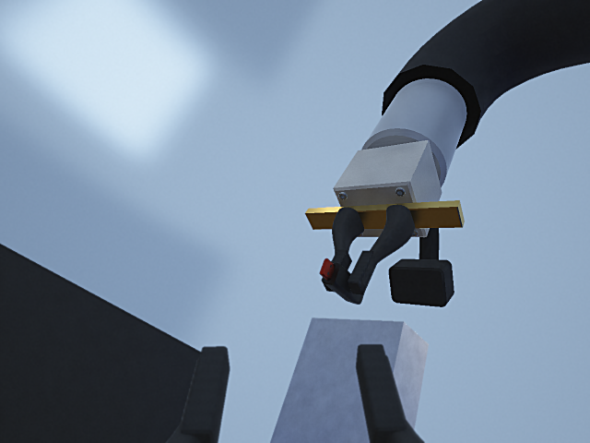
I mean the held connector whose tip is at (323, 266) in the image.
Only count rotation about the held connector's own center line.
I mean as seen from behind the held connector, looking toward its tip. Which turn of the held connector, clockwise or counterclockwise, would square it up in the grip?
clockwise
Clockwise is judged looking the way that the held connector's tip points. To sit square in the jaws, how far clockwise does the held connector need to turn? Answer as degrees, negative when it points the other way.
6
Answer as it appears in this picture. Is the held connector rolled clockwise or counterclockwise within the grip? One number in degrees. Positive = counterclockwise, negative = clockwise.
-6
